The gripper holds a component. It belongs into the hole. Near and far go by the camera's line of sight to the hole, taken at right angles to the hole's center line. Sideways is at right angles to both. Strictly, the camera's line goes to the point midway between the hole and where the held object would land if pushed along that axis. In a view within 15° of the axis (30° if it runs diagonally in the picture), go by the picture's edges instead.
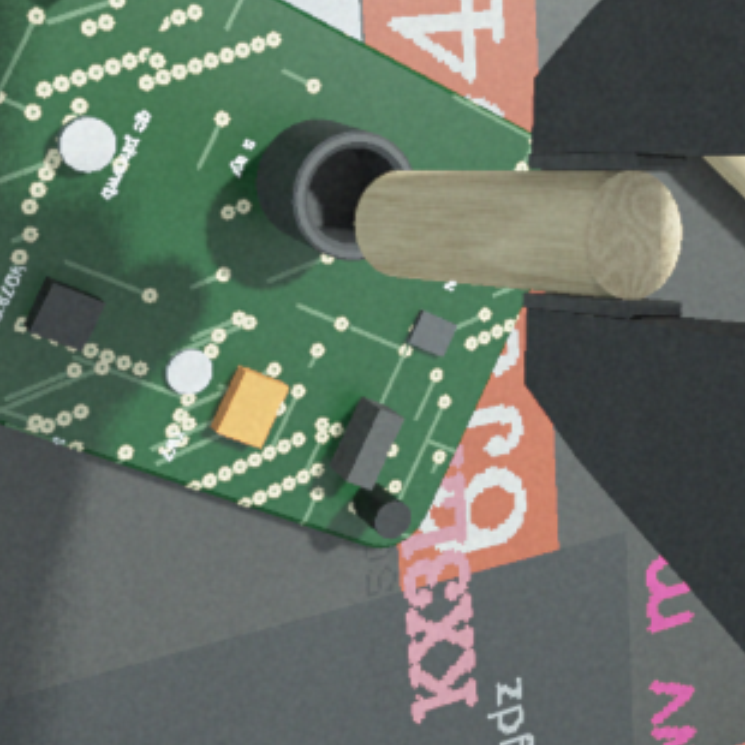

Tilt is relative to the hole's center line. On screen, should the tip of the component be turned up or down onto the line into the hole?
up

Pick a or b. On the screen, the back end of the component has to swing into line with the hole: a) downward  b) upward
a

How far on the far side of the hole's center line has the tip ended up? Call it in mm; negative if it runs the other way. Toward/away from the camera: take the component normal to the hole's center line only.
-3.1

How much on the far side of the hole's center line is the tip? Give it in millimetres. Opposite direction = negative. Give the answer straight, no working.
-3.1

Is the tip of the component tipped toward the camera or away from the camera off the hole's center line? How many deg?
6 deg toward

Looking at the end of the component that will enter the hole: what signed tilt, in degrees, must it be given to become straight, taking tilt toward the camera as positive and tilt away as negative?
-6°
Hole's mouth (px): (357, 196)
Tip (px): (401, 224)
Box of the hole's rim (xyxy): [310, 147, 402, 245]
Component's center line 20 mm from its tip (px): (513, 229)
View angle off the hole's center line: 23 deg
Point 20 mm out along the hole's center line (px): (424, 224)
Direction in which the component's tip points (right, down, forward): [-0.64, -0.02, 0.77]
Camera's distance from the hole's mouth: 18.5 cm
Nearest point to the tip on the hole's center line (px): (429, 226)
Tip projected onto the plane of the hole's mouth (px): (331, 194)
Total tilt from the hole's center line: 12 deg
